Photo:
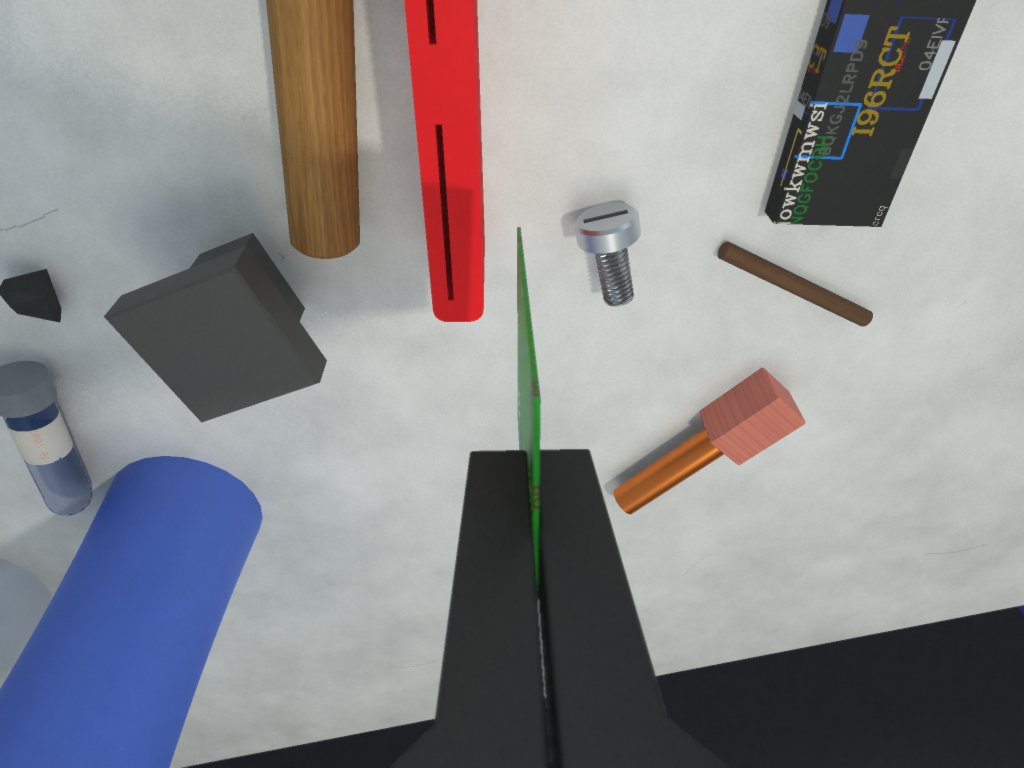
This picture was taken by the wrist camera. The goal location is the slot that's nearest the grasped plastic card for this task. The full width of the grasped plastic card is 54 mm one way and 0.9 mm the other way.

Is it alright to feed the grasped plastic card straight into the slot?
No. Swing the grasped plastic card's back end 11° away from the viewer, pivoting on its leading end. Move the grasped plastic card 21 mm to the left and 11 mm toward the viewer. Then push it straight in.
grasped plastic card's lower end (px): (519, 330)
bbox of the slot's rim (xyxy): [435, 126, 453, 299]
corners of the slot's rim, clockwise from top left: (435, 126), (442, 126), (453, 299), (448, 299)
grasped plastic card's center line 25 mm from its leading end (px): (522, 373)

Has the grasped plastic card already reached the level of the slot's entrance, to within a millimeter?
no
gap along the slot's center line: 40 mm
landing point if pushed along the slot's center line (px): (515, 256)
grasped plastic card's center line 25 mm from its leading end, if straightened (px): (522, 392)
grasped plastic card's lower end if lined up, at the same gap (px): (436, 290)
